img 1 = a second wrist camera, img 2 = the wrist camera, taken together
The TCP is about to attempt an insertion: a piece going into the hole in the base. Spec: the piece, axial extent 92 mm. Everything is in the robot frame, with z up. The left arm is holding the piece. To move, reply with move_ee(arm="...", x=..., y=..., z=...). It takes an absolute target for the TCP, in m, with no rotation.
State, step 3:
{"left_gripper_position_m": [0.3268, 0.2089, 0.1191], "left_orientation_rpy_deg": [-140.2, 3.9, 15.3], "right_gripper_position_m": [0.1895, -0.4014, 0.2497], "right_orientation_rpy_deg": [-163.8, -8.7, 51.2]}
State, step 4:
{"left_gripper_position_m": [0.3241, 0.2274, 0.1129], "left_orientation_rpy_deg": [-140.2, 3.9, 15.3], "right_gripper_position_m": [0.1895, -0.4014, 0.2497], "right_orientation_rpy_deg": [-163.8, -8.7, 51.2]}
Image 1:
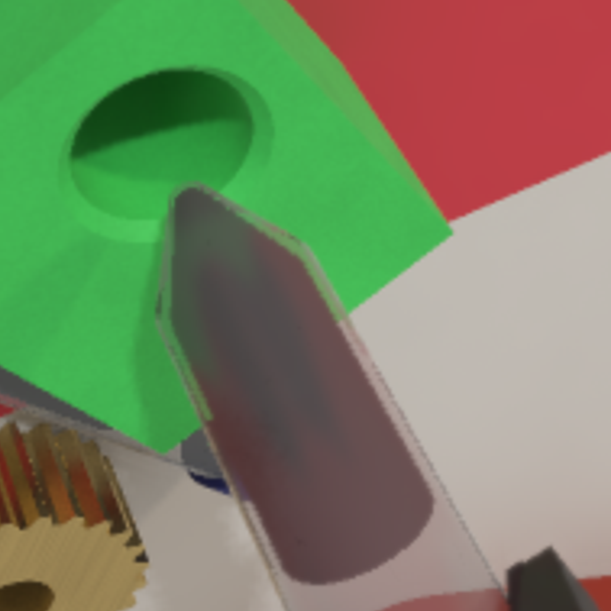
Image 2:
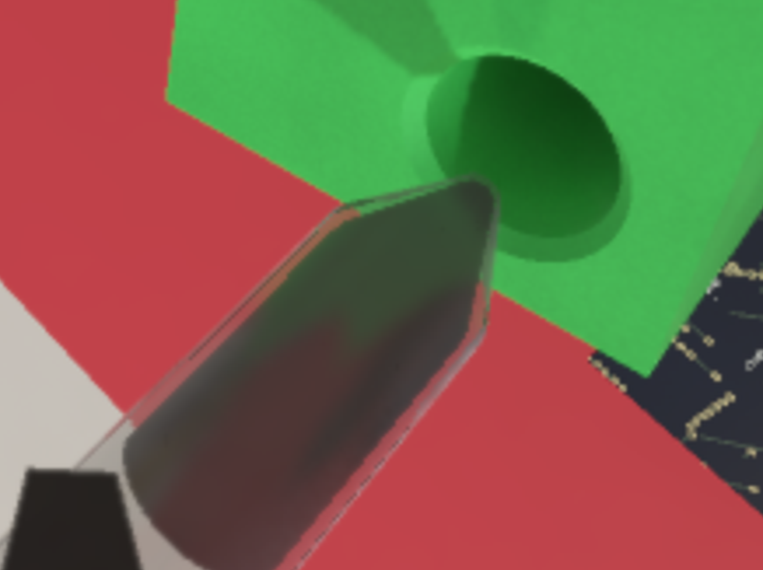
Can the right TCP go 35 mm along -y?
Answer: move_ee(arm="right", x=0.1895, y=-0.4364, z=0.2497)
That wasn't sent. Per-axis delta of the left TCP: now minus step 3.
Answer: [-0.0027, 0.0185, -0.0062]
